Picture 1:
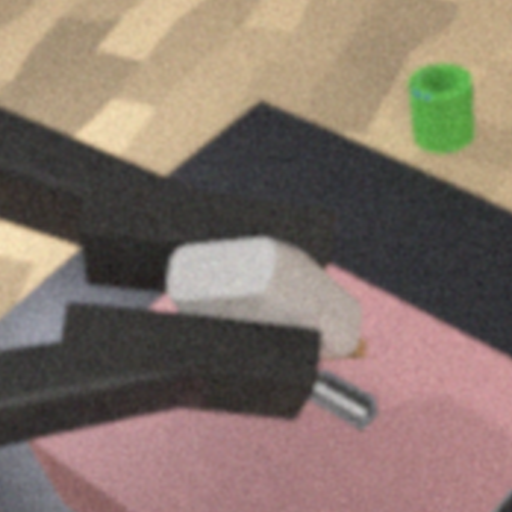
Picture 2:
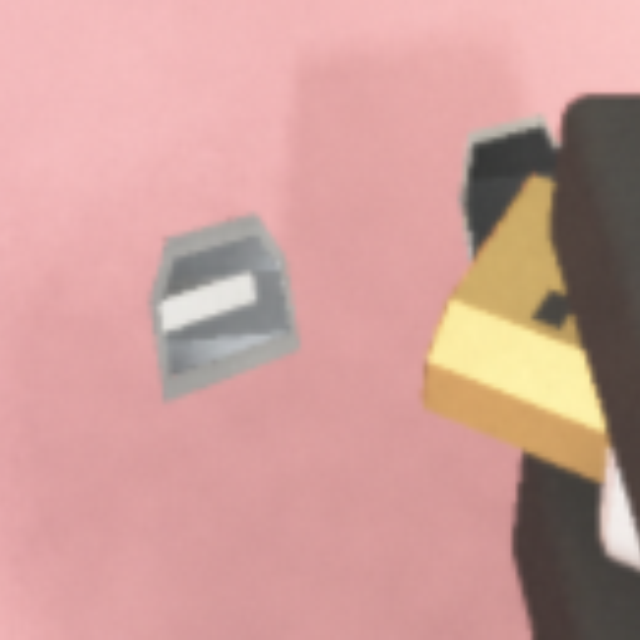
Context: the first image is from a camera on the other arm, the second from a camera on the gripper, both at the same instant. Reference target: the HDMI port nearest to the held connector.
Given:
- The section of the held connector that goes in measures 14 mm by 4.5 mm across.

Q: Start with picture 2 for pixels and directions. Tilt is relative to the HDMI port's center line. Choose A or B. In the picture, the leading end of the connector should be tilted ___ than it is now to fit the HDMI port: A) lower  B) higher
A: A
